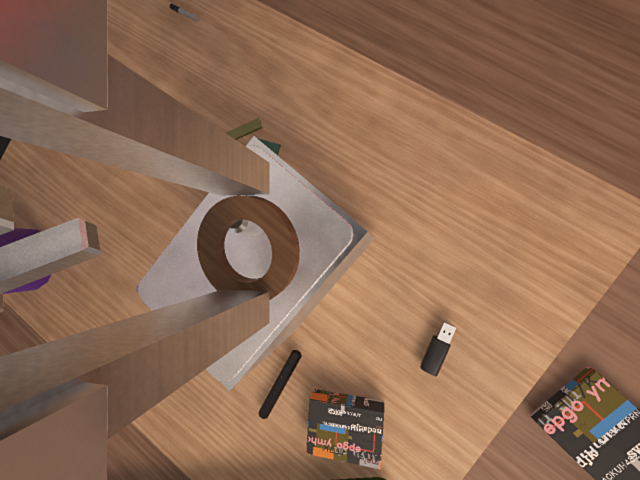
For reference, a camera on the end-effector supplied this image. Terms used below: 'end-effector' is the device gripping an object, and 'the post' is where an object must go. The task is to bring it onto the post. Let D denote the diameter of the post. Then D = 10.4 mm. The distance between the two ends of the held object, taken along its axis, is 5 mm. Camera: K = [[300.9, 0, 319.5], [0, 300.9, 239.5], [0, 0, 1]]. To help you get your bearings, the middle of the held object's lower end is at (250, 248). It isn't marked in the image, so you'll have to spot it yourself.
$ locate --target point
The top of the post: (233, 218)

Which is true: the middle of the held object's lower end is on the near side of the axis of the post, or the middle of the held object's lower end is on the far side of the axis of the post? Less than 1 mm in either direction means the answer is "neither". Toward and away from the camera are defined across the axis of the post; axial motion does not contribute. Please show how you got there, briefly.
Leading end at (250, 248), post at (233, 218)
Gap along the axis ≈ 5.0 mm
Pushed straight on, it lands at (256, 248)
Its miss has a component of 26.4 px to the near side
Scale that way ≈ 2.55 px/mm
Offset = 26.4 / 2.55 = 10.4 mm
=> Near side
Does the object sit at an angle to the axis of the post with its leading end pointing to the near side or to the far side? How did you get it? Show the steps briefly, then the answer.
Leading end at (250, 248)
10 mm back along its center line: (234, 254)
If it were straight, that would be at (236, 248)
The difference has a component of 2.5 px to the far side
At about 2.97 px/mm, that's 2.5 / 2.97 = 0.8 mm
Its rear end leans asin(0.8 / 10) = 5° that way, so its leading end points to the near side
=> Near side
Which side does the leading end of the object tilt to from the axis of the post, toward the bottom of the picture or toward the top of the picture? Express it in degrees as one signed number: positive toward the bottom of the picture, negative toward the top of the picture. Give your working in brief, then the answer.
Leading end at (250, 248)
10 mm back along its center line: (234, 254)
If it were straight, that would be at (236, 248)
The difference has a component of 6.3 px toward the bottom of the picture
At about 3.22 px/mm, that's 6.3 / 3.22 = 2.0 mm
Its rear end leans asin(2.0 / 10) = 12° that way, so its leading end points toward the top of the picture
=> -12
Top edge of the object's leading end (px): (251, 195)
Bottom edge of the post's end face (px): (232, 228)
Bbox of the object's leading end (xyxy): [206, 195, 300, 299]
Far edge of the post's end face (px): (224, 217)
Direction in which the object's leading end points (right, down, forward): [0.31, -0.15, 0.94]
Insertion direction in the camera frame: [0.20, 0.03, 0.98]
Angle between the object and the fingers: 11°
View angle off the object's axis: 33°
